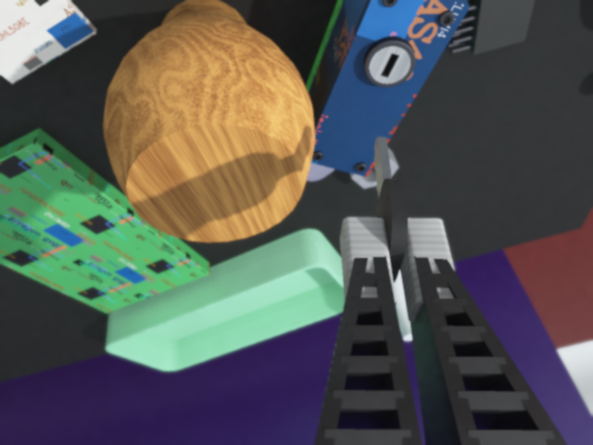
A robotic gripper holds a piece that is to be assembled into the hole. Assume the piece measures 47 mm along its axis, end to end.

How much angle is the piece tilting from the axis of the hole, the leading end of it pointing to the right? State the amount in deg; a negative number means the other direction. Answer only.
1
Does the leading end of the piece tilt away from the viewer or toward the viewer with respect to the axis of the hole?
Away
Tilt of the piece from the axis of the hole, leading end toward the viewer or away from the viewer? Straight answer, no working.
Away
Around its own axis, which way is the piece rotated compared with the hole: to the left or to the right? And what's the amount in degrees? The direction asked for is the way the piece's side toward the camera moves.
16° left
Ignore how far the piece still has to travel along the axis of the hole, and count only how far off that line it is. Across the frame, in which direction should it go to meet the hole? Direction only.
right
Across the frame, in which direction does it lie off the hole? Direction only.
left
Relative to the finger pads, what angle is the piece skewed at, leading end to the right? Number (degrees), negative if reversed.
4
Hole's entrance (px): [389, 65]
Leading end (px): [379, 142]
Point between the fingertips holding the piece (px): [389, 229]
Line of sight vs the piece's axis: 37°
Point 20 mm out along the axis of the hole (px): [396, 97]
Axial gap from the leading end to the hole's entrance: 43 mm
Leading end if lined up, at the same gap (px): [405, 142]
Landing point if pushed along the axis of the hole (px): [368, 66]
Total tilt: 3°
